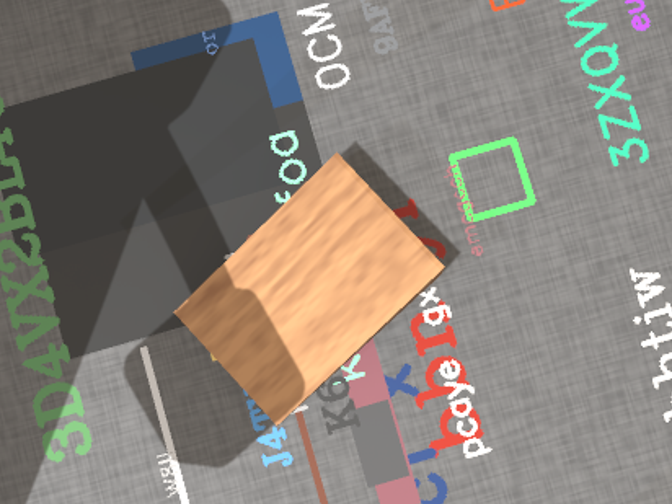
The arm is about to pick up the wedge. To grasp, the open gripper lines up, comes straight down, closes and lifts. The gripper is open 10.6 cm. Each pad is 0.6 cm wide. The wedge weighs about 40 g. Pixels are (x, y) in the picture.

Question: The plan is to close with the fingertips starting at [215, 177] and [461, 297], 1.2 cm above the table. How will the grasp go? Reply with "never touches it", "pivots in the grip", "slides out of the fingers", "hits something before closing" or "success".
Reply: success
